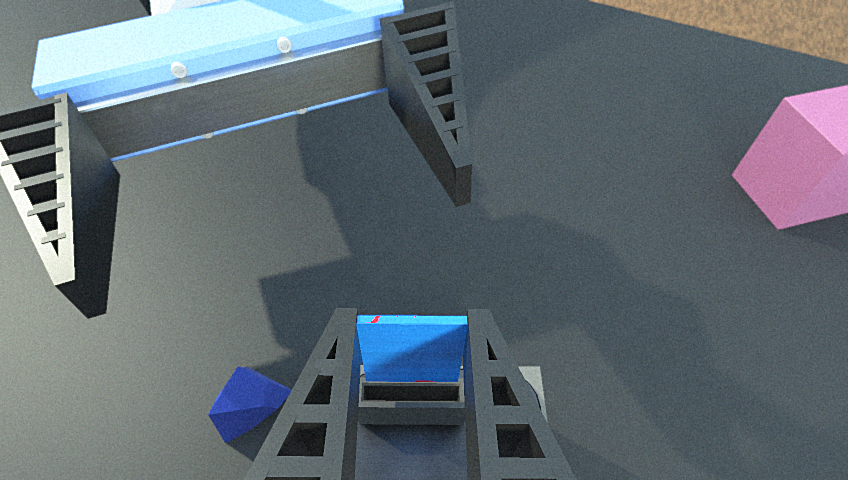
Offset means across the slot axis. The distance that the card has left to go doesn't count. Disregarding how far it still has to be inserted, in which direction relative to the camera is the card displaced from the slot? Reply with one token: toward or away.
away
